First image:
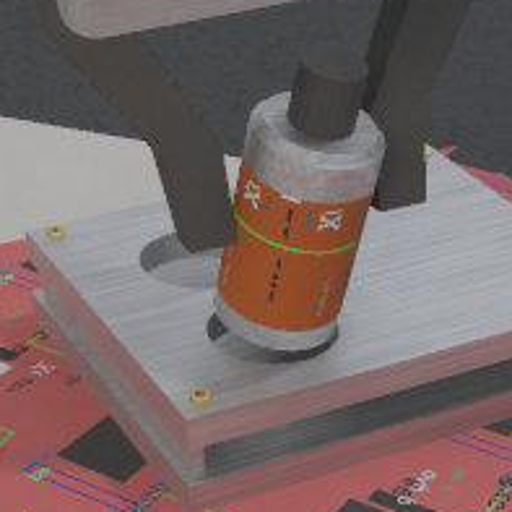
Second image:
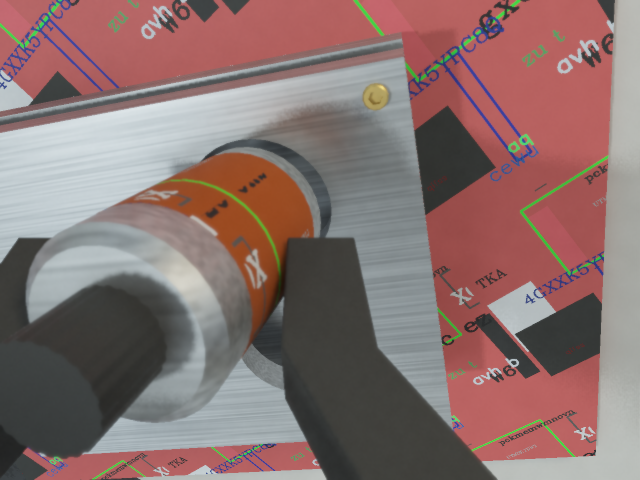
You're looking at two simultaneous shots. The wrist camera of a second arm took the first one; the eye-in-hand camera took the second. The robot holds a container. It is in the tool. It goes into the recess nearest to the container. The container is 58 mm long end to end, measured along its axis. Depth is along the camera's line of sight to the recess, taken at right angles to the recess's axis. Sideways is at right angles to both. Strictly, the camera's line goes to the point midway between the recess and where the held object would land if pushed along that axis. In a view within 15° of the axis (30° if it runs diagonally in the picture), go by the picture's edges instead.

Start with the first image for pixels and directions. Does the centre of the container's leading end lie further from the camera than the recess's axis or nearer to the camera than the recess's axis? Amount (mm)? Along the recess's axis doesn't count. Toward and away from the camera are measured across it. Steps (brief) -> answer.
The first image: leading end at [273, 318], recess at [272, 328]
The second image: leading end at [255, 214], recess at [258, 208]
Let g be the gap along the axis, d the offset away from the first image's camera, and s the offset to the right in the first image
s ≈ 0.1 mm
In the first image it looks 2.1 mm out along the axis: 0.86 g + 0.51 d = 2.1
In the second image it looks 1.2 mm out along the axis: 0.49 g + 0.86 d + 0.12 s = 1.2
Solving: g = 2.5 mm, d = 0.0 mm
Answer: 0.0 mm
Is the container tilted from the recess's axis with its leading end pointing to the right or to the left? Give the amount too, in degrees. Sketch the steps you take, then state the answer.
Leading end at [273, 318]
50 mm back along its center line: [325, 103]
If it were straight, that would be at [277, 85]
The difference has a component of 47.1 px to the right
At about 5.32 px/mm, that's 47.1 / 5.32 = 8.9 mm
Its rear end leans asin(8.9 / 50) = 10° that way, so its leading end points to the left
Answer: Left, 10°
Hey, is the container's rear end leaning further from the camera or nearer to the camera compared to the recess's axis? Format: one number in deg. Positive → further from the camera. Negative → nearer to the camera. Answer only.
-6
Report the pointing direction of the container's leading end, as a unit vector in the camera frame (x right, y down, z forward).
[-0.20, 0.69, 0.70]
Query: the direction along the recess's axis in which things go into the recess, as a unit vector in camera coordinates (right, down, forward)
[-0.03, 0.78, 0.63]
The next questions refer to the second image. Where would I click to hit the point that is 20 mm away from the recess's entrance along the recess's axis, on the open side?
[233, 264]
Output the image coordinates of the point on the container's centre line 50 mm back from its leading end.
[93, 355]
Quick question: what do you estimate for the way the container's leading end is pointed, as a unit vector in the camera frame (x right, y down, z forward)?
[0.24, -0.34, 0.91]
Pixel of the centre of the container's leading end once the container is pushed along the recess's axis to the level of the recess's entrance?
[258, 208]
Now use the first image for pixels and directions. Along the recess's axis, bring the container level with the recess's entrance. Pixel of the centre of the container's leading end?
[273, 328]
